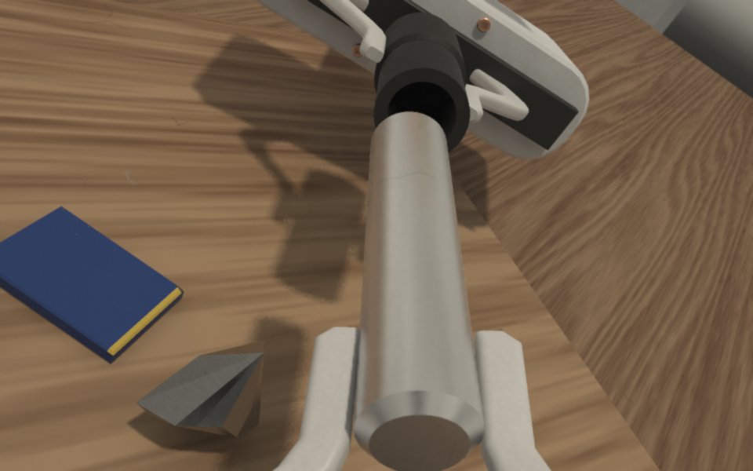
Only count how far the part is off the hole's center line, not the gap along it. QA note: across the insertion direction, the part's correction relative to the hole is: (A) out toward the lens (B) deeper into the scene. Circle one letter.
B

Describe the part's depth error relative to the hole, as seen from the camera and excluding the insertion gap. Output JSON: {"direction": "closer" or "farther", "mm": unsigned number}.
{"direction": "closer", "mm": 0.6}

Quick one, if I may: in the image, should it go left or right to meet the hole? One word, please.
right

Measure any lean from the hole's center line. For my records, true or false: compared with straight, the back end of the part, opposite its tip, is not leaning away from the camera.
False

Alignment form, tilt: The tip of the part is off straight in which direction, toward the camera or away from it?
The tip is off straight by 8.2° toward the camera.

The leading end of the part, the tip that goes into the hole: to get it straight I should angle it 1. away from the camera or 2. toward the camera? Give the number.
1
